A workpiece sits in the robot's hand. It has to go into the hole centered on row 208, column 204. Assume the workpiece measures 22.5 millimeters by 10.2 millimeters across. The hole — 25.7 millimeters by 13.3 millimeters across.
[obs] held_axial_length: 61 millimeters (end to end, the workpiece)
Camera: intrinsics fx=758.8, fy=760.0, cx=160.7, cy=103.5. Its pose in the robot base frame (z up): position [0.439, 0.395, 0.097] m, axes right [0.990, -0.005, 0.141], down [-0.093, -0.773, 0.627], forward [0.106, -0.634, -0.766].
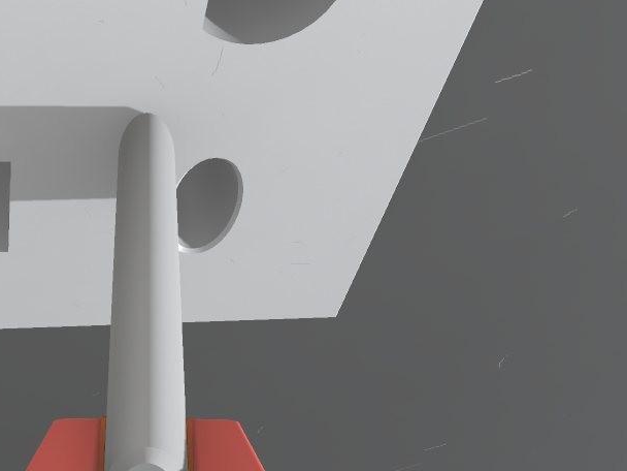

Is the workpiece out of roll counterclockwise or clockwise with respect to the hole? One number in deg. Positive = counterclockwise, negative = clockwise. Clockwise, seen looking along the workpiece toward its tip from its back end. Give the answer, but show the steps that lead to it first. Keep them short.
Across its tip, its midline runs from (125, 156) to (167, 157)
Matched to the hole, that would run from (125, 154) to (167, 159)
So it's rolled about 7° counterclockwise
So: 7
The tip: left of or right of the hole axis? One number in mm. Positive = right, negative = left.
-8.5
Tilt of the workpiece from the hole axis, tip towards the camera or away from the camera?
away
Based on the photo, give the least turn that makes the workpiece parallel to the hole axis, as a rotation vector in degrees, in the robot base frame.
[1, 7, 0]
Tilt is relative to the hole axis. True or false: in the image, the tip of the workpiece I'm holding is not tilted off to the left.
True
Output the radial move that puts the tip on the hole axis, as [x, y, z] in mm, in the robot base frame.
[11.2, -16.1, 0.0]
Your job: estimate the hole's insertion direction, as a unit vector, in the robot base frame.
[0.00, 0.00, -1.00]
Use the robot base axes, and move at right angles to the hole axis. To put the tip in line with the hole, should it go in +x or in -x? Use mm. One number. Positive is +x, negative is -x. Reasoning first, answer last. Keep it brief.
Move right ≈ 8.5 mm, along [0.99, 0.16, 0.00]
Move away from the camera ≈ 17.7 mm, along [0.16, -0.99, 0.00]
x: 8.5 × 0.99 + 17.7 × 0.16 = 11.2 mm
So: 11.2
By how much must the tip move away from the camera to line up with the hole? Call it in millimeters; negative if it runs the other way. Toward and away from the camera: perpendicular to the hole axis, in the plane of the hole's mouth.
17.7
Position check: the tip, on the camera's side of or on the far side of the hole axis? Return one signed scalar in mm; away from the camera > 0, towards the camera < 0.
-17.7
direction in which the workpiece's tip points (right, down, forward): [-0.01, -0.62, 0.79]
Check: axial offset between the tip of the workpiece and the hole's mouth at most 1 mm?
yes
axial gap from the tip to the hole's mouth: 0.7 mm
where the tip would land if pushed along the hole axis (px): (146, 154)
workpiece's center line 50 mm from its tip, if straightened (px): (194, 417)
